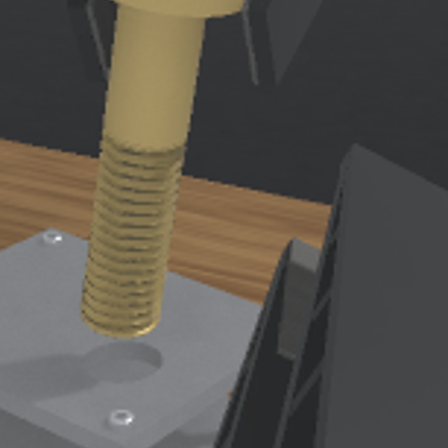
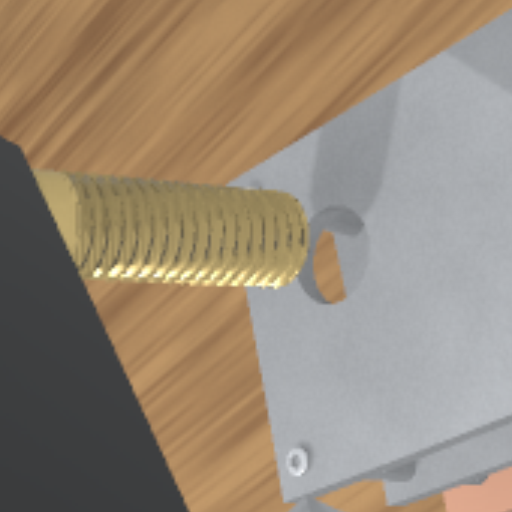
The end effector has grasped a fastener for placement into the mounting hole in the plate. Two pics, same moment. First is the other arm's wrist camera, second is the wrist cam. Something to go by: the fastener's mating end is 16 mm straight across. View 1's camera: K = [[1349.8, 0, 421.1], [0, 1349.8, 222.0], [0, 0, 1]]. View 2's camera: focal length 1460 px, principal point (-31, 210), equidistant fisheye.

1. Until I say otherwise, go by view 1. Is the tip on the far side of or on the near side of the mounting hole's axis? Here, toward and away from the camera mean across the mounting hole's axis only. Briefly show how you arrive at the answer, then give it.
View 1: tip at (119, 317), mounting hole at (122, 361)
View 2: tip at (280, 239), mounting hole at (331, 254)
Let g be the gap along the axis, d the offset away from view 1's camera, and s the offset to the right in view 1
s ≈ -0.3 mm
In view 1 it looks 8.8 mm out along the axis: 0.86 g + 0.52 d = 8.8
In view 2 it looks 8.6 mm out along the axis: 0.68 g - 0.71 d + 0.2 s = 8.6
Solving: g = 11.2 mm, d = -1.5 mm
=> Near side

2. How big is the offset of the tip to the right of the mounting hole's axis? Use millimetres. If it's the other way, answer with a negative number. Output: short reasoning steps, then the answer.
Tip at (119, 317), mounting hole at (122, 361)
Gap along the axis ≈ 11.2 mm
Pushed straight in, it lands at (120, 365)
Its miss has a component of 1.7 px left
Scale that way ≈ 5.0 px/mm
Offset = 1.7 / 5.0 = 0.3 mm
=> -0.3

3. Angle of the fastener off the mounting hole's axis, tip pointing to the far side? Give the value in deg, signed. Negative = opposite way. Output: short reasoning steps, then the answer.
If it were straight, the fastener would be seen about 61° from end-on
It's seen about 56° from end-on
Its rear end leans 61 - 56 = 5° to the near side, so its tip points to the far side
=> +5

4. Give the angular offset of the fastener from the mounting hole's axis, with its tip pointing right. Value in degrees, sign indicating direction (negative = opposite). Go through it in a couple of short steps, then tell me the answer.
Tip at (119, 317)
50 mm back along its center line: (151, 92)
If it were straight, that would be at (112, 82)
The difference has a component of 38.3 px right
At about 5.53 px/mm, that's 38.3 / 5.53 = 6.9 mm
Its rear end leans asin(6.9 / 50) = 8° that way, so its tip points left
=> -8

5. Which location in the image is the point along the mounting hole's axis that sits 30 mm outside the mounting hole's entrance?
(118, 230)

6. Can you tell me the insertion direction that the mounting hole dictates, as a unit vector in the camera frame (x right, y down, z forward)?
[-0.07, 0.90, 0.42]

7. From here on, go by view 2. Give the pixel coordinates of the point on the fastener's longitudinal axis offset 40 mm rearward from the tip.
(65, 225)

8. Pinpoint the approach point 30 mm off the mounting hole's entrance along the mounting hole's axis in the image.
(200, 227)

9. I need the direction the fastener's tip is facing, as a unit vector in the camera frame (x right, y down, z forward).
[0.90, 0.06, 0.44]

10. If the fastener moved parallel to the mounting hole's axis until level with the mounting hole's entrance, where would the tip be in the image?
(327, 249)

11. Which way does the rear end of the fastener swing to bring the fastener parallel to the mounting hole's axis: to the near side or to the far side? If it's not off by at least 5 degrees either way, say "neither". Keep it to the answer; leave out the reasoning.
Near side
